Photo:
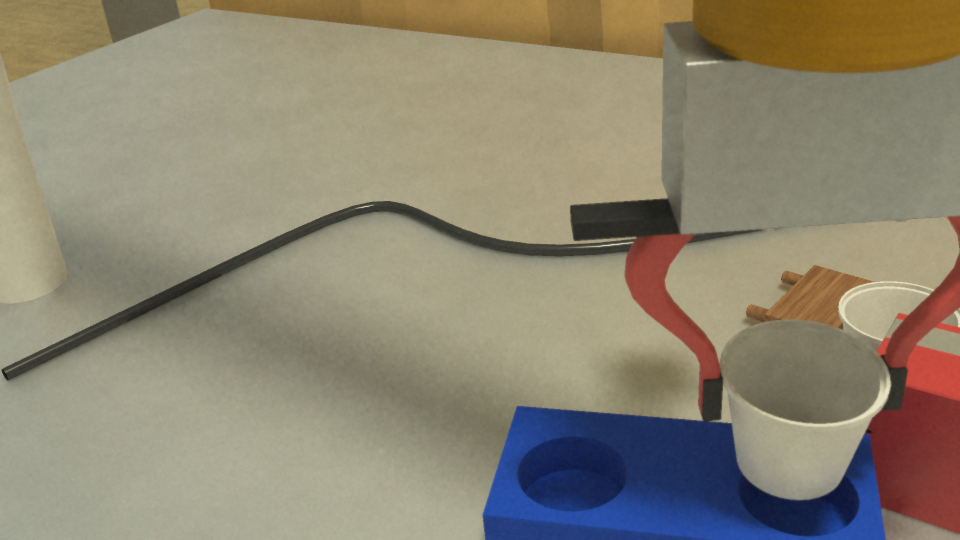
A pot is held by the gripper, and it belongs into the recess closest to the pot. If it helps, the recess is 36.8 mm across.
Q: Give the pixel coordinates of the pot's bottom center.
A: (789, 460)

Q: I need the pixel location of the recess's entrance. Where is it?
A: (797, 493)

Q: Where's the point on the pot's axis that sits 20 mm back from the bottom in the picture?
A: (796, 414)

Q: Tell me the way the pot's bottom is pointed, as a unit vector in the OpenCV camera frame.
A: [0.07, 0.82, 0.57]

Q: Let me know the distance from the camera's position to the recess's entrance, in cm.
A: 33.8 cm

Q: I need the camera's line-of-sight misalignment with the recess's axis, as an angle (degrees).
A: 47.9°

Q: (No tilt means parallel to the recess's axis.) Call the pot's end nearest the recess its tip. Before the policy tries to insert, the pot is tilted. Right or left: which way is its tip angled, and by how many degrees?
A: Left, 2.1 degrees

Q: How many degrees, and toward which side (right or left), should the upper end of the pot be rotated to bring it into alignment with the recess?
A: 2.1° to the left

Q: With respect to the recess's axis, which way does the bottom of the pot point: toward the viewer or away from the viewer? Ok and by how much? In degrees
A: away, 4.2°

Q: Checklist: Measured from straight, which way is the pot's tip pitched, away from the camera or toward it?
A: The tip is pitched 4.2° away from the camera.

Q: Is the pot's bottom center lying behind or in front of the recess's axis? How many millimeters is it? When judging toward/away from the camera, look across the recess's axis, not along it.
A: behind, 5 mm

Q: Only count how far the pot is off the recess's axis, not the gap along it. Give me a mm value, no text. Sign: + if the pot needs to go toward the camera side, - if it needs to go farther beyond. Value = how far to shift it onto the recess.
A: 5

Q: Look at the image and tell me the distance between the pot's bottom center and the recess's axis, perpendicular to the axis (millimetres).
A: 6 mm
